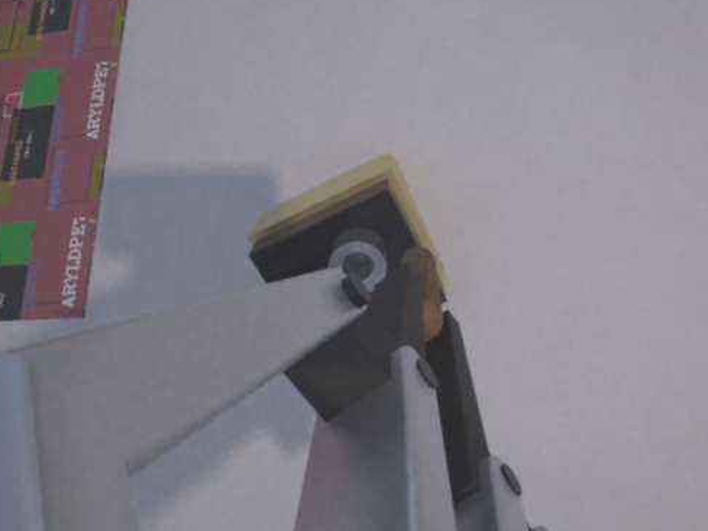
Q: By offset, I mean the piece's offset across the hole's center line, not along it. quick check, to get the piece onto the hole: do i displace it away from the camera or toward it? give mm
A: away from the camera, 15.0 mm
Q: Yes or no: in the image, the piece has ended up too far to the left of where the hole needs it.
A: No
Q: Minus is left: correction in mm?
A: -19.7 mm
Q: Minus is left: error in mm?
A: 19.7 mm
